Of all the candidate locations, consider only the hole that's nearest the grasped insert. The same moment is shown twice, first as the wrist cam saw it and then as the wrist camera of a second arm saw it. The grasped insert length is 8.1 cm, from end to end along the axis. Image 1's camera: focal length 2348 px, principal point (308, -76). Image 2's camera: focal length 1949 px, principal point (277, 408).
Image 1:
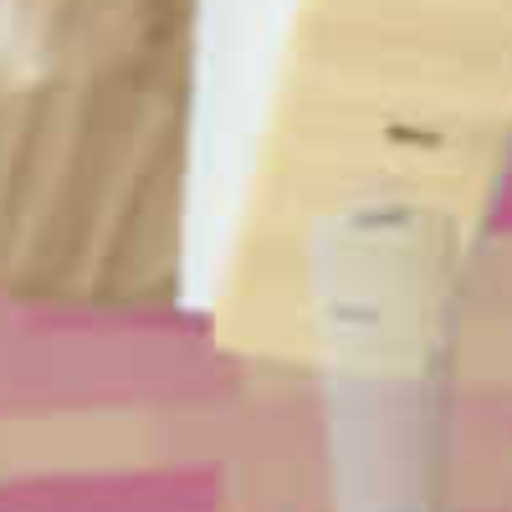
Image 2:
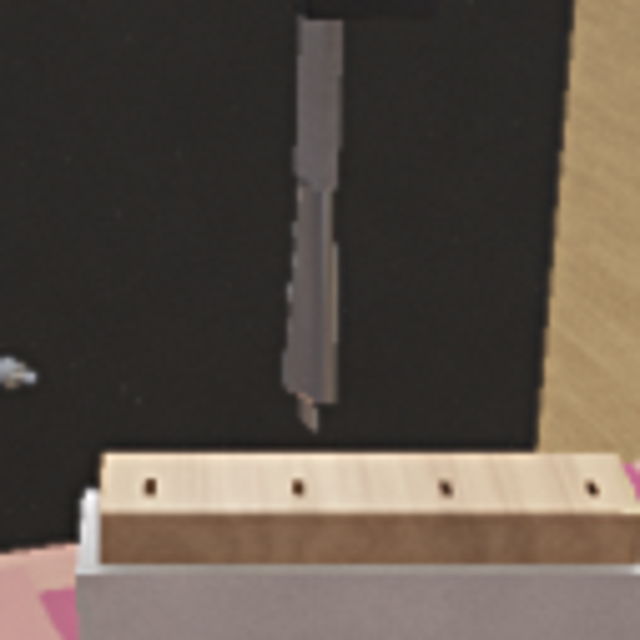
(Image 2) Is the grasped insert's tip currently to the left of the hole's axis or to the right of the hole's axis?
Right
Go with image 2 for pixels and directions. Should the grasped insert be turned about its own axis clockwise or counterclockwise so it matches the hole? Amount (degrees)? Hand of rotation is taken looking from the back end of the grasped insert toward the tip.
Unclear from this view: somewhere between 35° clockwise and 7° clockwise. I'd look again from closer, or from another side.
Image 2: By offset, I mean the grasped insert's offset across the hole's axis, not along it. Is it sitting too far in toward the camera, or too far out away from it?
Too far out away from it
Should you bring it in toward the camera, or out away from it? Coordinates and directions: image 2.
In toward the camera
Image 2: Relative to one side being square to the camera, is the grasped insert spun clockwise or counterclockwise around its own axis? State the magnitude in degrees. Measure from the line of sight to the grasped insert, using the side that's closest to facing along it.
Can't tell exactly from this view: somewhere between 18° clockwise and 55° counterclockwise. I'd look again from closer, or from another side.
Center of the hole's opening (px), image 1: (416, 136)
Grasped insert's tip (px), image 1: (380, 181)
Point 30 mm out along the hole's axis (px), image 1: (432, 418)
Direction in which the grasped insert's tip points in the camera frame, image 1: [0.00, -0.57, 0.82]
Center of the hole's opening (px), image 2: (298, 488)
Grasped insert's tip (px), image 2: (308, 425)
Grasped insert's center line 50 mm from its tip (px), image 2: (319, 60)
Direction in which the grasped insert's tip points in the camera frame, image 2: [-0.02, 0.91, 0.41]
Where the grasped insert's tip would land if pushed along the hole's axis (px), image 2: (306, 476)
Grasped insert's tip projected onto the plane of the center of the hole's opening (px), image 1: (377, 116)
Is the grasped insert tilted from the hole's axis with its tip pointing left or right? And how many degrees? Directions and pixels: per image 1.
0°
